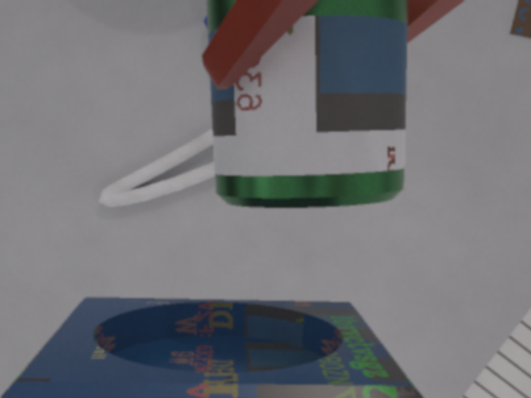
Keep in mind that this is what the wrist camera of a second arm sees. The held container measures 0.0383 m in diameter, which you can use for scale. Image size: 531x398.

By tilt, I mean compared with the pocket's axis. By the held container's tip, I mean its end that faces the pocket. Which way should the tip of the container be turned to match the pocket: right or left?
Left

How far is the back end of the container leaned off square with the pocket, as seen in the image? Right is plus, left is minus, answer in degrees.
-4°

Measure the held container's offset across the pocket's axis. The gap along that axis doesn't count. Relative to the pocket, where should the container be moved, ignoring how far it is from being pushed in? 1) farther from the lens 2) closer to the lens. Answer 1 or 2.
2

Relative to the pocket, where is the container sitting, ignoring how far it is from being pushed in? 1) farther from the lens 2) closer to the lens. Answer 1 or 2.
1

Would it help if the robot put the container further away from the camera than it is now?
No

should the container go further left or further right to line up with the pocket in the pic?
further left
